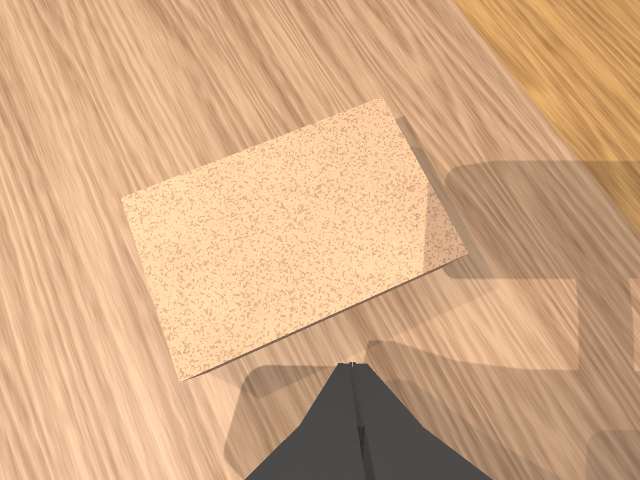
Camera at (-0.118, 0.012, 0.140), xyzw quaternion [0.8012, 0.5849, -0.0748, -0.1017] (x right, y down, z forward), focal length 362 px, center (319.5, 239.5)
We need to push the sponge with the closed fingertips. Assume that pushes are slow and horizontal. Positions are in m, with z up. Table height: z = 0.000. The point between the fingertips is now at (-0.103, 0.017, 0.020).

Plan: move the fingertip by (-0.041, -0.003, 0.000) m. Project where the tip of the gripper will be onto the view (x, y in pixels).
(302, 257)

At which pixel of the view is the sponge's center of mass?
(294, 235)

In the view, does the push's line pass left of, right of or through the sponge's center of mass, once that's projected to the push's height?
Through it

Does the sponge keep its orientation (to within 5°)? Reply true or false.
true
